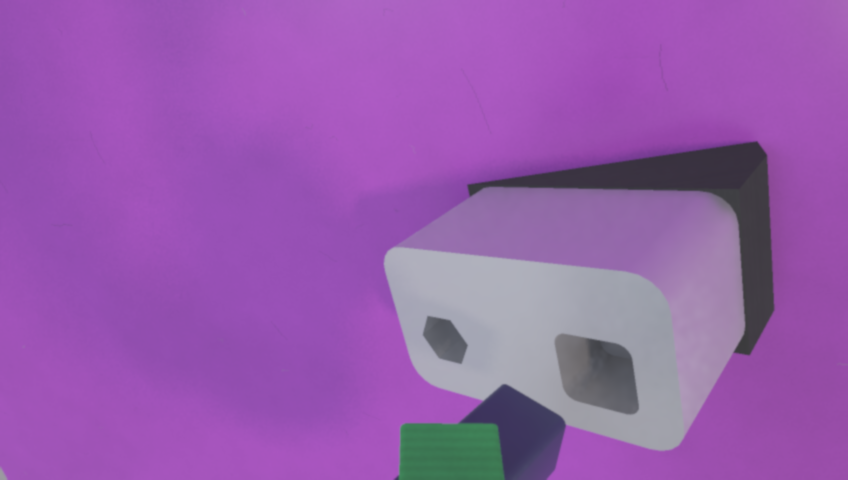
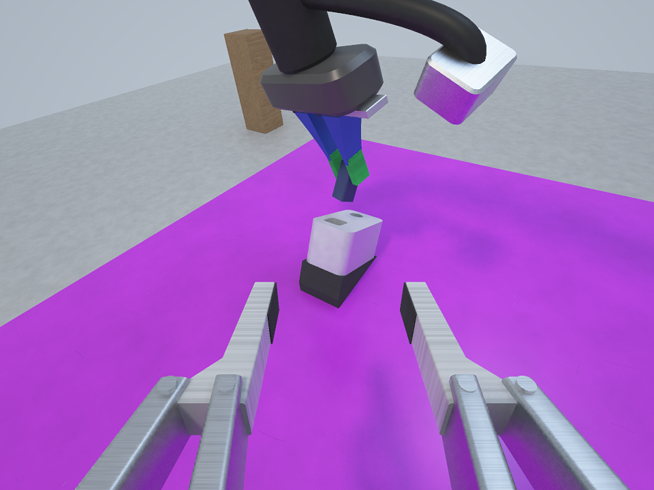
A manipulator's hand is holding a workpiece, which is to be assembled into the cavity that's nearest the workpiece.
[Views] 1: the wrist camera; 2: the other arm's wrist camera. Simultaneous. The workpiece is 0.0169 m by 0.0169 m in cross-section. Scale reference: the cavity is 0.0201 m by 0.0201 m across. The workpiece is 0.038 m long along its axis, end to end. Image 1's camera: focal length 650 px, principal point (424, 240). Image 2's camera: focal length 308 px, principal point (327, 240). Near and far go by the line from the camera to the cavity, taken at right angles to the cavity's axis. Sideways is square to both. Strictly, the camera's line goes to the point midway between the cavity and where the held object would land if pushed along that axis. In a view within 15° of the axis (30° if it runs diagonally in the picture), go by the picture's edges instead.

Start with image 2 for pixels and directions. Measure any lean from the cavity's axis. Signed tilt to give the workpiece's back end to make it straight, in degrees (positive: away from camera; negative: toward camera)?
+2°

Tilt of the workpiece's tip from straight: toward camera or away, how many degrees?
Away, 2°

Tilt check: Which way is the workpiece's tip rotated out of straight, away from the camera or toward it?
The tip is rotated 2° away from the camera.

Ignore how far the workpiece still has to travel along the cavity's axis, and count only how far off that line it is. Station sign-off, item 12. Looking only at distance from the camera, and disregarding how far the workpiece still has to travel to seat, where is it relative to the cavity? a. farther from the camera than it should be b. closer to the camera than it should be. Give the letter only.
a

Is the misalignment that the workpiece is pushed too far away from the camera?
Yes

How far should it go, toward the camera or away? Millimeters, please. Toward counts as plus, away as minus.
+4.5 mm

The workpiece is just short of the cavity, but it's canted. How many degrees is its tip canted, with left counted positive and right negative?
+5°

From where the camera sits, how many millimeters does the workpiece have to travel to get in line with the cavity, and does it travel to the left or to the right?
2.3 mm, to the left
